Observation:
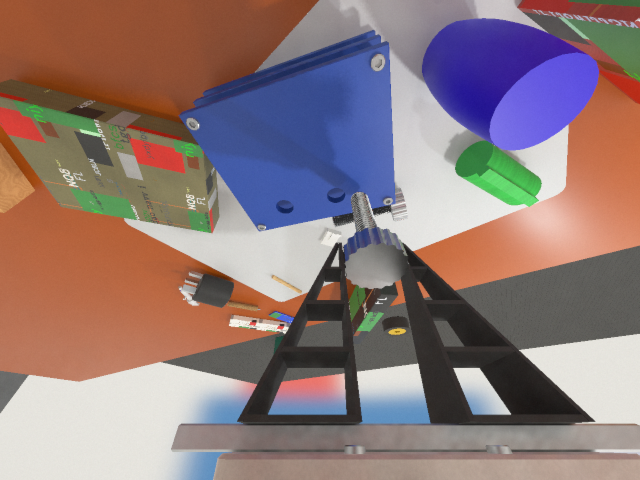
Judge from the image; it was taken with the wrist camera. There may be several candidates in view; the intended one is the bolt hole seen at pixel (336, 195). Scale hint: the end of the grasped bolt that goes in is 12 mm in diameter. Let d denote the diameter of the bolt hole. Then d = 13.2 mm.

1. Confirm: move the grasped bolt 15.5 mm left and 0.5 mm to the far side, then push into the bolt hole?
Not yet. Tilt the grasped bolt's tail end 10.7° to the far side, pivoting on its leading end. Then make that move, and push it straight in.

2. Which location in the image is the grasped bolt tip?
[359, 199]

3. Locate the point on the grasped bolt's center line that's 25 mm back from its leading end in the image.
[364, 219]

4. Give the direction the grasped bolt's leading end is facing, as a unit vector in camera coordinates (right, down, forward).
[0.02, -0.61, 0.79]

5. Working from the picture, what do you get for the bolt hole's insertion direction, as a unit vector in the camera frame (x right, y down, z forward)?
[0.00, -0.75, 0.66]

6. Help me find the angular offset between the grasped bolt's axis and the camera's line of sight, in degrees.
28.7

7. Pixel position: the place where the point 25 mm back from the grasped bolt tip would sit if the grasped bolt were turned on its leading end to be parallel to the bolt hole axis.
[363, 225]

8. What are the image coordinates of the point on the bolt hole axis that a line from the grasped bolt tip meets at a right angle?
[336, 203]

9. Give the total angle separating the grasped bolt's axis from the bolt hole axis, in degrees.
10.7
